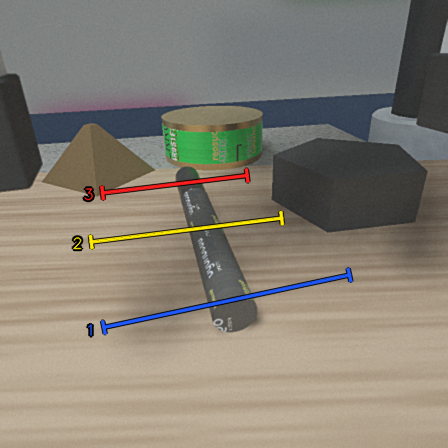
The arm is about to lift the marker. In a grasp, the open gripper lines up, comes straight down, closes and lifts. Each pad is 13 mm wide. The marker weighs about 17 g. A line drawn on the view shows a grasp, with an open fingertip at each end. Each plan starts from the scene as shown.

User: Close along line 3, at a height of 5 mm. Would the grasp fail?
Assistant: No

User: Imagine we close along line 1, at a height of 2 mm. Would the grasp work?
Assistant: Yes
